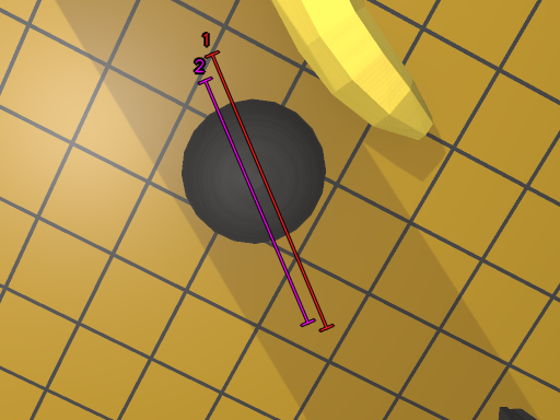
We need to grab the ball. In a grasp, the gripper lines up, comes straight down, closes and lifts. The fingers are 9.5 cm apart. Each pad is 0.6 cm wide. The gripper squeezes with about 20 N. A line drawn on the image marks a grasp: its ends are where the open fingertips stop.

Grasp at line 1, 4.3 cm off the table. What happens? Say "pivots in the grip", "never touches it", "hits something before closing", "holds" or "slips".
slips
